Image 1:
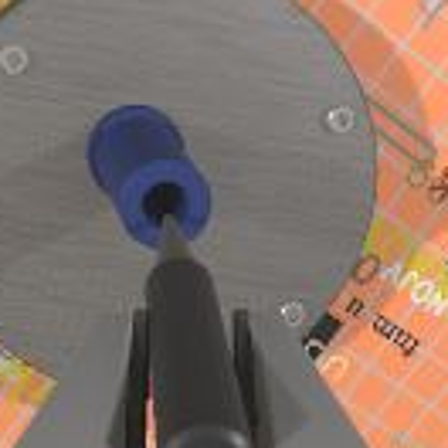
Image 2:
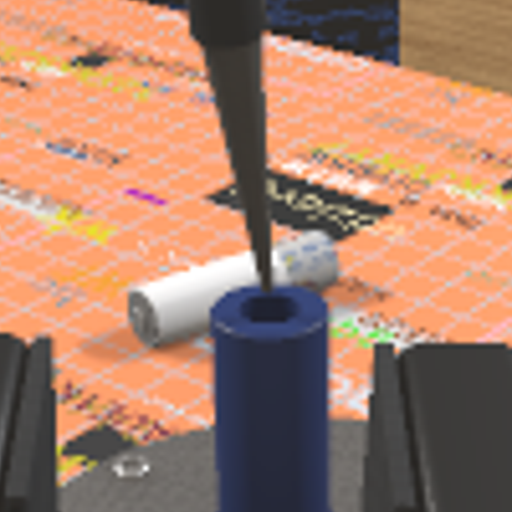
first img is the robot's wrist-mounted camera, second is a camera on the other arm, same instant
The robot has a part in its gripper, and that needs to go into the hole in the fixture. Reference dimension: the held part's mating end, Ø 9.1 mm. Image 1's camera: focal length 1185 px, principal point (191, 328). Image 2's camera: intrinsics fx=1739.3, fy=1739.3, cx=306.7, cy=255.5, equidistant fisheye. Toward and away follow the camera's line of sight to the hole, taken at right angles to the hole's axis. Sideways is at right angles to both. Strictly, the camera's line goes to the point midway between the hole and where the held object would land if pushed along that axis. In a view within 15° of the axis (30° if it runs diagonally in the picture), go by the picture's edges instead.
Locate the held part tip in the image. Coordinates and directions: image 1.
(168, 219)
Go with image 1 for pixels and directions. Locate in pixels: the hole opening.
(165, 205)
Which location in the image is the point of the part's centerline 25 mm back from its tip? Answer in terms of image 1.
(174, 258)
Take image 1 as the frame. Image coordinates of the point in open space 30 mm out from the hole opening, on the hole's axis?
(193, 252)
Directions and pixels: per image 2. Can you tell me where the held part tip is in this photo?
(267, 290)
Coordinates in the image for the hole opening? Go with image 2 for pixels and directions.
(269, 308)
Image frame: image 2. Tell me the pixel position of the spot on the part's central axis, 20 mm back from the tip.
(250, 169)
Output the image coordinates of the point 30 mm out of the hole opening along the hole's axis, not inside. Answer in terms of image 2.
(266, 127)
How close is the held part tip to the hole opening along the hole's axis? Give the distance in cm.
0.40 cm
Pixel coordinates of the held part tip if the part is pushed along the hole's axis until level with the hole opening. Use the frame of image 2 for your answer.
(268, 313)
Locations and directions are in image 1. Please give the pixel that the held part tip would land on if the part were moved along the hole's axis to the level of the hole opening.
(165, 213)
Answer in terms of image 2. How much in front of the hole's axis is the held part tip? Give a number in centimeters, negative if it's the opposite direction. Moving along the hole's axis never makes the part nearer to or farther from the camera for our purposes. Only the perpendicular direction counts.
0.16
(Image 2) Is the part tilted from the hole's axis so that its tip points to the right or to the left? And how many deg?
6.6 deg right
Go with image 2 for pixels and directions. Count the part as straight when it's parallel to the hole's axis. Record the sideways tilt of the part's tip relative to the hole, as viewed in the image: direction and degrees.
Right, 6.6°
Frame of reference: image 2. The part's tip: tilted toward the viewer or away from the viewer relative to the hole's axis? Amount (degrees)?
0.7 deg toward
